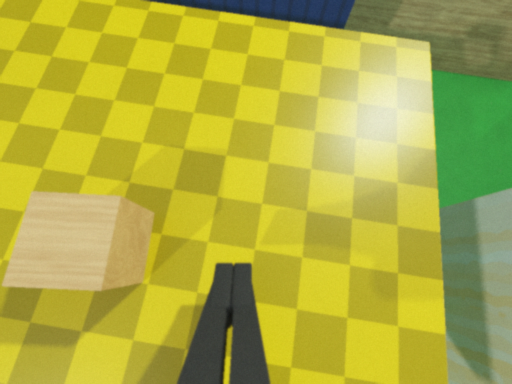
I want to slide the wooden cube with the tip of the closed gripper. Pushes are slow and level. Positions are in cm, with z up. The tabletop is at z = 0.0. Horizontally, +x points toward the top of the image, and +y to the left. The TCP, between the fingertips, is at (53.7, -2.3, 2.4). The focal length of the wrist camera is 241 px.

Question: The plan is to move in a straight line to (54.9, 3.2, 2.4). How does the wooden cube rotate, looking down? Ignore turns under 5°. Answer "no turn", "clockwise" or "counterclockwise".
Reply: no turn

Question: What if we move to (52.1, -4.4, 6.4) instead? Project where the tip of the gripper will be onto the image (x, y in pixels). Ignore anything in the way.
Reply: (293, 336)

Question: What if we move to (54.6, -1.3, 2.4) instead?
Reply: (213, 253)

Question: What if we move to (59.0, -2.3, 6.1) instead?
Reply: (231, 128)

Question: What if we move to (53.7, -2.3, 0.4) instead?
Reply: (235, 271)

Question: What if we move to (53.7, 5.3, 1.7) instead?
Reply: (77, 272)

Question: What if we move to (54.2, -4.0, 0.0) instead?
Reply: (265, 261)
